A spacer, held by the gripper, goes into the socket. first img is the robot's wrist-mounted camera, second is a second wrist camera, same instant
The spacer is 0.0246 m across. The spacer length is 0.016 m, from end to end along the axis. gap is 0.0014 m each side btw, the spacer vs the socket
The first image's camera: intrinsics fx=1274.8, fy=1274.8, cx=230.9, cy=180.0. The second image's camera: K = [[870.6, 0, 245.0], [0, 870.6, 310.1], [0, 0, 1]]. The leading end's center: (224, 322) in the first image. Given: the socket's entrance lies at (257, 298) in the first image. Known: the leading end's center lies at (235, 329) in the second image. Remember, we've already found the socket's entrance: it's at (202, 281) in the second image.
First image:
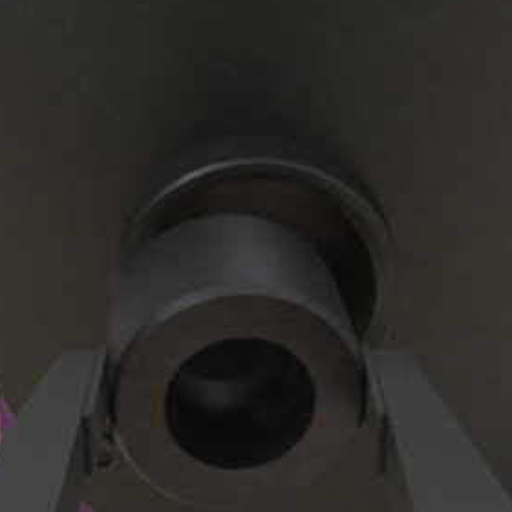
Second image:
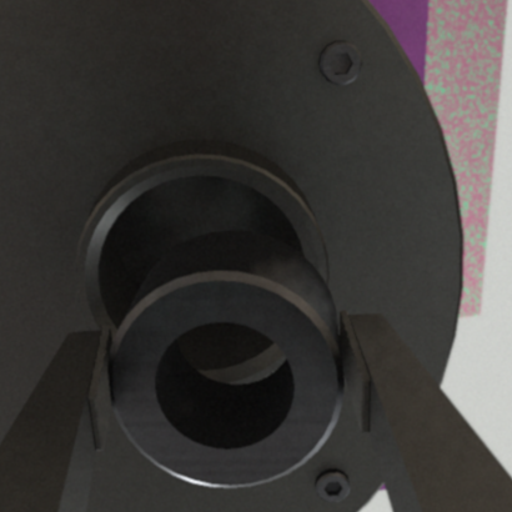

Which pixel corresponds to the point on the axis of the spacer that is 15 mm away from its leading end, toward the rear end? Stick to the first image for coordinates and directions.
(239, 398)
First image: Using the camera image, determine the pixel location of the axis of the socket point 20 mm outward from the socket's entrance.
(260, 383)
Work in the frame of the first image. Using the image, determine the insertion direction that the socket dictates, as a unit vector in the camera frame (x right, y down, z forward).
[0.00, -0.33, 0.94]
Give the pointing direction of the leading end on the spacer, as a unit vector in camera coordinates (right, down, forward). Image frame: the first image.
[-0.10, -0.37, 0.92]
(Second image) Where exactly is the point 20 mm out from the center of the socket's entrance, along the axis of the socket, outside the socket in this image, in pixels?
(203, 346)
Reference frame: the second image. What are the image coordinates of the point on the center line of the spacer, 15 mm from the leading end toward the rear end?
(225, 382)
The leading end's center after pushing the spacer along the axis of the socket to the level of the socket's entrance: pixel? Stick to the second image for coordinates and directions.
(232, 296)
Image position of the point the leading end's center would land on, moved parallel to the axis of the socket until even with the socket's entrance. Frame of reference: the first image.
(224, 280)
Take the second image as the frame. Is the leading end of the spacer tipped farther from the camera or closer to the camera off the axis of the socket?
Farther
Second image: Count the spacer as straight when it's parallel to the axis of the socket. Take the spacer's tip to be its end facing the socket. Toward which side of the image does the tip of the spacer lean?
Right
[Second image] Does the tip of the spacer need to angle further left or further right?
Further left
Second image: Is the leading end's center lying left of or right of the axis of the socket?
Right
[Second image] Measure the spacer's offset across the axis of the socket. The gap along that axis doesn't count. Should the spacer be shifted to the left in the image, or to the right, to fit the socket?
It should be shifted to the left.
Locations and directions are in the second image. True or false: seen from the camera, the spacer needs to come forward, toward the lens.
True
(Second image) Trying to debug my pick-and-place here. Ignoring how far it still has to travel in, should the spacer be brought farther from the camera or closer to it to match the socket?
Closer
